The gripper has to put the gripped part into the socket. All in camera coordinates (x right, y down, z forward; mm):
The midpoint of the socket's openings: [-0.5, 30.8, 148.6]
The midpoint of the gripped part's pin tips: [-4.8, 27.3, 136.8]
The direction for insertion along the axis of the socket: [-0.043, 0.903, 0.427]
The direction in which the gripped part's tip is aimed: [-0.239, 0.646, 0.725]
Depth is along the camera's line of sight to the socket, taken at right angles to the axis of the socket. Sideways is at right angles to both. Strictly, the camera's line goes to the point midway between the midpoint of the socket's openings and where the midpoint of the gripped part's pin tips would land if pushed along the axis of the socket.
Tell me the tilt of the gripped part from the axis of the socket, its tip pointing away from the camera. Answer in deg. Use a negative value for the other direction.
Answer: 23
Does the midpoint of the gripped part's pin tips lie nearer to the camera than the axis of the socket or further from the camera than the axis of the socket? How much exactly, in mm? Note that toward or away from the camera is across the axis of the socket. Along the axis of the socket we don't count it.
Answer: 9 mm nearer
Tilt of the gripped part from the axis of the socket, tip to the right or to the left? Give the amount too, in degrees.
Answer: 12° left
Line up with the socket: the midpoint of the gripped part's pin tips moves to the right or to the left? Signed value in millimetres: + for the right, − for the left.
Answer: 5
